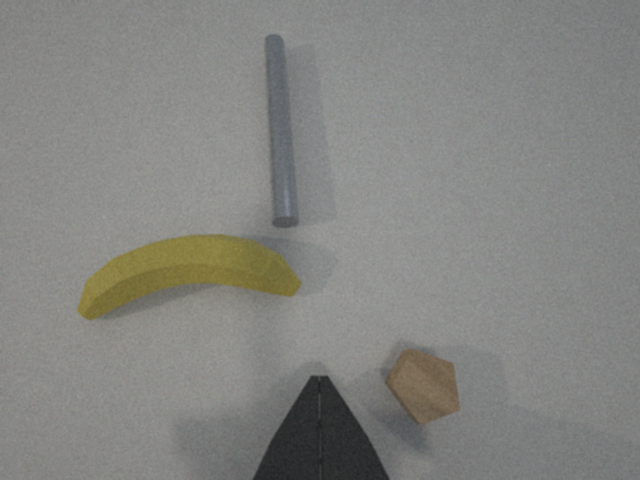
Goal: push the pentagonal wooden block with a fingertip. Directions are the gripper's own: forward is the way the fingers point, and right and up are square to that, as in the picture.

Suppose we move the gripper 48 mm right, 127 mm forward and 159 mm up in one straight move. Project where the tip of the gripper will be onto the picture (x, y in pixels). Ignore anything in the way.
(383, 66)

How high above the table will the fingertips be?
29 mm

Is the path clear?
Yes.

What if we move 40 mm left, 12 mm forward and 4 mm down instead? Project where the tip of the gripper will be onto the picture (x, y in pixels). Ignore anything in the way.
(247, 371)

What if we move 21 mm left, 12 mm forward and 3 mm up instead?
(280, 361)
